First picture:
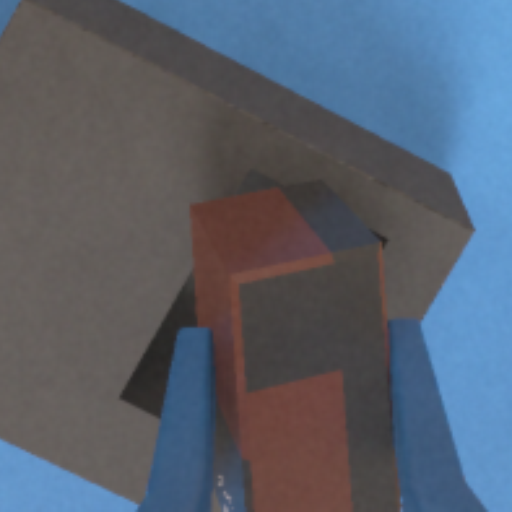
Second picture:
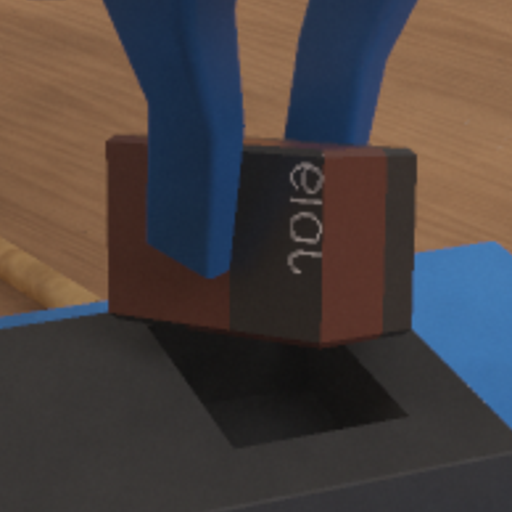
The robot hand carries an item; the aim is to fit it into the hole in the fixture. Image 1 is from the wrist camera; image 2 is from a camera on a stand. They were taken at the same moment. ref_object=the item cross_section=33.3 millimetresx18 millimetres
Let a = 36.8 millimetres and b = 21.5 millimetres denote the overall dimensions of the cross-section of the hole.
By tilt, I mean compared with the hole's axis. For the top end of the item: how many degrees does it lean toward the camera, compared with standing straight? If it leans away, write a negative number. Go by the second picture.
-16°

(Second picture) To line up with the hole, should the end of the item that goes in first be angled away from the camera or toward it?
away

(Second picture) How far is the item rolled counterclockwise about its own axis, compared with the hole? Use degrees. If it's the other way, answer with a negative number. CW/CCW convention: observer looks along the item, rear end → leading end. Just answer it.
32

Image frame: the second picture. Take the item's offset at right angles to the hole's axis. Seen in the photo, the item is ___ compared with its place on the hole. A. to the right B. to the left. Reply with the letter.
B

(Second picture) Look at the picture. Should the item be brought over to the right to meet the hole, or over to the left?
right

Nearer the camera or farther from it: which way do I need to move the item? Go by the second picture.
Nearer the camera.

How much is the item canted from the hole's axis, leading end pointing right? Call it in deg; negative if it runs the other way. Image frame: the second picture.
-3

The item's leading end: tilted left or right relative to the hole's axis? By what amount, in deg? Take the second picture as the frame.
left, 3°
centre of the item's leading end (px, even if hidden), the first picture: (264, 318)
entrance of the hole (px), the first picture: (253, 318)
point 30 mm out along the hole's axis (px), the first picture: (262, 502)
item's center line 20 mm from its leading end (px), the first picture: (313, 403)
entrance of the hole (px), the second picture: (272, 369)
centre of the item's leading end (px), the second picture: (259, 327)
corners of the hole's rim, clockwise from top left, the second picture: (146, 325), (304, 300), (409, 416), (234, 449)
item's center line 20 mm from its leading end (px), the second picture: (260, 159)
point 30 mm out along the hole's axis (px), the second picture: (260, 129)
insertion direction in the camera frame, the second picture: [-0.01, 0.84, 0.54]
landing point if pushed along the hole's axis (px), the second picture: (260, 359)
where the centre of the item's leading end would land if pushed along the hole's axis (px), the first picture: (262, 297)
